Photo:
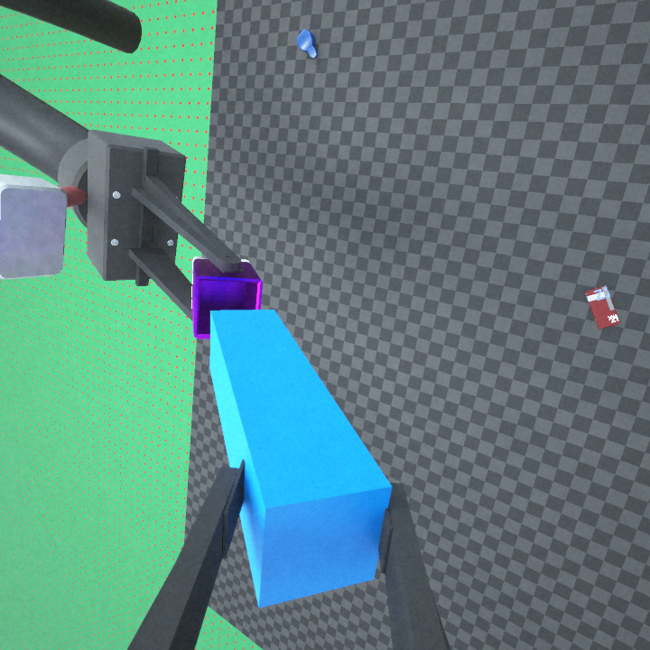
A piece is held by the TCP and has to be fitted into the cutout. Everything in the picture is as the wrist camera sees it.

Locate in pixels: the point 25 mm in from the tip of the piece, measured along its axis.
(251, 363)
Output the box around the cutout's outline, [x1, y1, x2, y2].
[198, 280, 258, 335]
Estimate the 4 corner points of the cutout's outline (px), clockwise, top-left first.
(200, 280), (258, 283), (253, 335), (198, 334)
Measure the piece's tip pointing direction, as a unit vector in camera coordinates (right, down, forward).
[-0.32, -0.36, 0.87]
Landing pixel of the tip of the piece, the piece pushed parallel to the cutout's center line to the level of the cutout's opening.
(234, 317)
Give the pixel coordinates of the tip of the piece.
(242, 339)
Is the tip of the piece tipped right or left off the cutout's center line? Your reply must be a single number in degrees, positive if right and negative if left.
-1
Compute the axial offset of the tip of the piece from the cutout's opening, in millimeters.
29.6
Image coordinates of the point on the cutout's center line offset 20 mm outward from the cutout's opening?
(232, 322)
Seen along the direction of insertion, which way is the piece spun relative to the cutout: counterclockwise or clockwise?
It's spun counterclockwise.
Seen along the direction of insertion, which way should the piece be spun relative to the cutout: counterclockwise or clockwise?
It should be spun clockwise.
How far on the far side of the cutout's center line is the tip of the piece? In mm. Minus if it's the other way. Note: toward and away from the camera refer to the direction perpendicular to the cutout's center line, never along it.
+5.4
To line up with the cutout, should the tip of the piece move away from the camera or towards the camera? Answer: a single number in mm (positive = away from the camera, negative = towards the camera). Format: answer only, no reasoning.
-5.4
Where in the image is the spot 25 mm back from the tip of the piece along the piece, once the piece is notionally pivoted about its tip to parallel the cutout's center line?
(250, 362)
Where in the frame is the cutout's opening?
(228, 309)
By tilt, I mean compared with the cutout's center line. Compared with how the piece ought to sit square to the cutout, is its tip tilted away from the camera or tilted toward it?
Toward it
